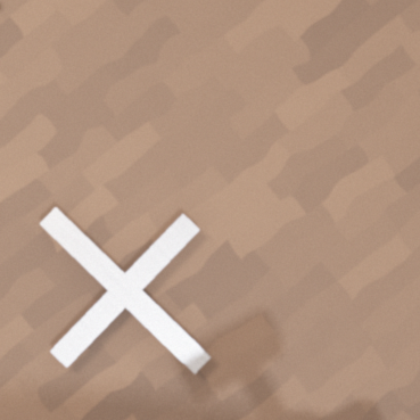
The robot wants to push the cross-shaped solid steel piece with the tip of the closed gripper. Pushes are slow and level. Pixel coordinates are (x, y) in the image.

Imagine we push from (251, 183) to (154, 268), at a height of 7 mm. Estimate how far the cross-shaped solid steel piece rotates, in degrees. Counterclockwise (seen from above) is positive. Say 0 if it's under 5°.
0
